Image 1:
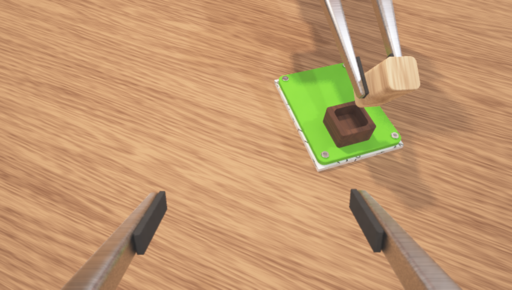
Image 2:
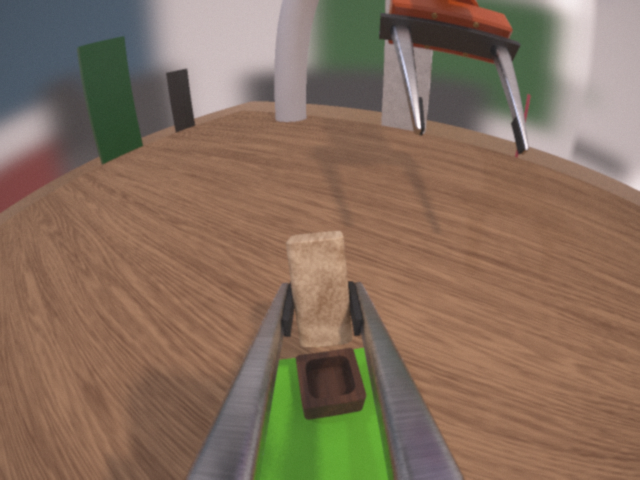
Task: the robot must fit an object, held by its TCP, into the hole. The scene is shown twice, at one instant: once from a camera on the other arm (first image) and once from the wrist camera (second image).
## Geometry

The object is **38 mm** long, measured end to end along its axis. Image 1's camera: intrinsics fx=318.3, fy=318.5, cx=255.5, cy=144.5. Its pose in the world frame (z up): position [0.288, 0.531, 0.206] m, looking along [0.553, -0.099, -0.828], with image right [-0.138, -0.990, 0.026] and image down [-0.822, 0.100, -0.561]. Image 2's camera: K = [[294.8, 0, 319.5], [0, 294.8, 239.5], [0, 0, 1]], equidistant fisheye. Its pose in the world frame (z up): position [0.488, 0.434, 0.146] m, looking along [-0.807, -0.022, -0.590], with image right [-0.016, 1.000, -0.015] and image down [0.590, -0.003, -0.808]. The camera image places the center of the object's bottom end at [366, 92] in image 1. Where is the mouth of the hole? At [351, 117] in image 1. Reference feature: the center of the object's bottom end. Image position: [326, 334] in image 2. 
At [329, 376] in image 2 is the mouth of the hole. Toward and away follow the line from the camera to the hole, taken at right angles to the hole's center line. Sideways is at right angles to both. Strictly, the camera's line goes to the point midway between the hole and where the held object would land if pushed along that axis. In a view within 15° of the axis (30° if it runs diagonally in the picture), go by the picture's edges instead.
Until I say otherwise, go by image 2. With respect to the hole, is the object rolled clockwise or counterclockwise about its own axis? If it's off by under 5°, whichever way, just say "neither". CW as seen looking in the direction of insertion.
clockwise

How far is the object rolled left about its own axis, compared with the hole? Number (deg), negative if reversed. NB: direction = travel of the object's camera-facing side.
+9

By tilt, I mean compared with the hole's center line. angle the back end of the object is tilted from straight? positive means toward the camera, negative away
-27°

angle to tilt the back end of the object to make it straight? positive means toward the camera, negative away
+27°

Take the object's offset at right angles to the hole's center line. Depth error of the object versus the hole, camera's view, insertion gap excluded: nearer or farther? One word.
farther

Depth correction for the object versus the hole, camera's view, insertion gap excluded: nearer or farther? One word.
nearer

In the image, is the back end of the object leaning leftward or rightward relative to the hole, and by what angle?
Leftward, 6°

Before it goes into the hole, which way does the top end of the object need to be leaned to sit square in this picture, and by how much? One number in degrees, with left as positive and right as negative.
-6°
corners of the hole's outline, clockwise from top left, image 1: [332, 109], [356, 103], [370, 124], [345, 131]
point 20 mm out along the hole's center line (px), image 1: [359, 98]
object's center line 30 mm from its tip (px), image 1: [394, 77]
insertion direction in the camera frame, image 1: [-0.03, 0.56, 0.83]
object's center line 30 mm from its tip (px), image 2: [317, 257]
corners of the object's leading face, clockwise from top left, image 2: [303, 325], [349, 321], [353, 344], [299, 348]
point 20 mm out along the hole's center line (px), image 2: [330, 353]
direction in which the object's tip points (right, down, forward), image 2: [0.11, 0.98, 0.15]
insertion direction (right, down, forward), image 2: [0.02, 0.81, 0.59]
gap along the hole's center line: 28.7 mm
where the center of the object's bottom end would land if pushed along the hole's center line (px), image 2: [326, 370]
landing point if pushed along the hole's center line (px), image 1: [354, 120]

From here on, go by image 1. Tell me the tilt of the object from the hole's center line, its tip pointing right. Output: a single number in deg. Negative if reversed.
-20

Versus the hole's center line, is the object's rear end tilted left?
no
